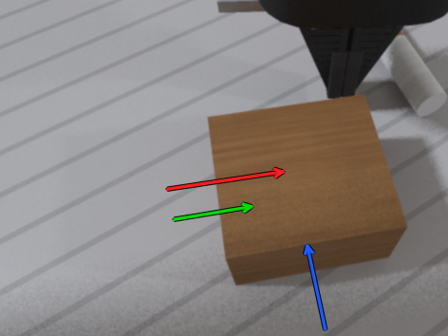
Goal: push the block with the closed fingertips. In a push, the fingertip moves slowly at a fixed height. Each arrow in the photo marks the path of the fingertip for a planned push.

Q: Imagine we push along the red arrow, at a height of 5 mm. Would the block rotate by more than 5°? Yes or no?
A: Yes
